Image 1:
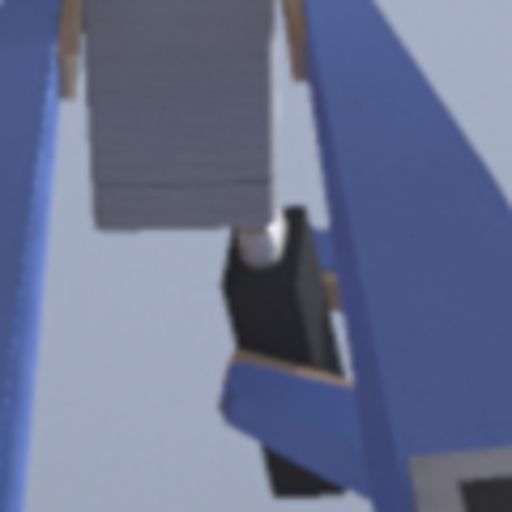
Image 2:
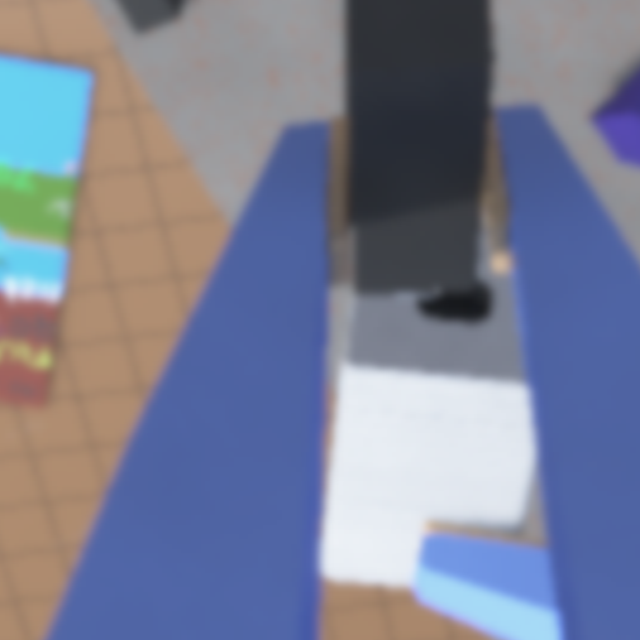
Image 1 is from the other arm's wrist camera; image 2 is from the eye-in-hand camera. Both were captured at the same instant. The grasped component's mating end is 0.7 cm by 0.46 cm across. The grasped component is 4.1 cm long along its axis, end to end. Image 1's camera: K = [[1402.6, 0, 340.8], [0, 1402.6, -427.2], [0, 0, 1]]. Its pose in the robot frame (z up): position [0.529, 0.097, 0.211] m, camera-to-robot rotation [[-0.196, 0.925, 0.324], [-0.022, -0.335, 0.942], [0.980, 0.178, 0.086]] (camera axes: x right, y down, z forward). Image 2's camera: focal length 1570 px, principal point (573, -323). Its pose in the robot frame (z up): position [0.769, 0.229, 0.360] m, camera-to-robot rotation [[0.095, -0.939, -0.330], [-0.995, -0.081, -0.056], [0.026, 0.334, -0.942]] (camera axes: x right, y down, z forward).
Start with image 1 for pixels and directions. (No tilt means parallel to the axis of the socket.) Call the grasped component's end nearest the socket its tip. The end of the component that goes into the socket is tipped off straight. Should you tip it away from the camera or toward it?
away

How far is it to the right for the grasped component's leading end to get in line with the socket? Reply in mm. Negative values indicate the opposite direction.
-7.6

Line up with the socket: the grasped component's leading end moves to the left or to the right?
left

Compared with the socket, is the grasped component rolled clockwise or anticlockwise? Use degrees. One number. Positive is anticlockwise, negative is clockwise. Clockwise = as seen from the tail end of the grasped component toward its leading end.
+8

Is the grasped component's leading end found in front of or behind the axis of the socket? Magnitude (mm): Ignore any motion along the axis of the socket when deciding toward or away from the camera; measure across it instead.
behind, 4.6 mm

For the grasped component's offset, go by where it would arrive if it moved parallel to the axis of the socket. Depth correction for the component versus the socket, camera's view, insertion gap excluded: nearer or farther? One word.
nearer

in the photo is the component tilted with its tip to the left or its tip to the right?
left

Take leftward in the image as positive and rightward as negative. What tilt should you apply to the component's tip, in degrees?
-10°
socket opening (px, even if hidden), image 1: (191, 160)
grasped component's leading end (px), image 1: (257, 213)
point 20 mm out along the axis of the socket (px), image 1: (196, 300)
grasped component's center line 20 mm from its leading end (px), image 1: (285, 333)
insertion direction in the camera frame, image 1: [0.00, -0.96, -0.29]
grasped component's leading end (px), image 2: (413, 275)
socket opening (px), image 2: (455, 298)
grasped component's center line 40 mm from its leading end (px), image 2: (418, 29)
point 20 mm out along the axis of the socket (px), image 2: (475, 170)
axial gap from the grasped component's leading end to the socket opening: 12.1 mm
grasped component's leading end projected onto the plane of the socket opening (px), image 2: (403, 352)
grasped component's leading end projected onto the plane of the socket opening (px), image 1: (255, 130)
